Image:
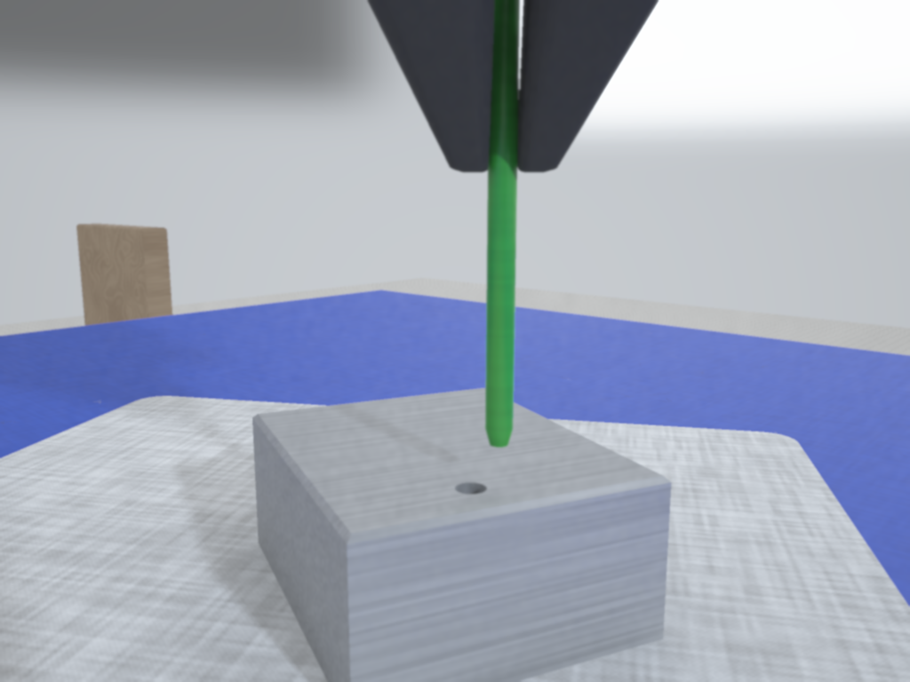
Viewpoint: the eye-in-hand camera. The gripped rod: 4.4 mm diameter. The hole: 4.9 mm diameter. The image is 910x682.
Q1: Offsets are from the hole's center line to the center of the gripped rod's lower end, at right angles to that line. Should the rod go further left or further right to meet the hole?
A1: left
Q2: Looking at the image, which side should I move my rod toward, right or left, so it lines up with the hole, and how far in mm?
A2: Left, 4.2 mm
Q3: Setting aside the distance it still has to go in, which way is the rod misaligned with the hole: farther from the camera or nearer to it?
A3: Farther
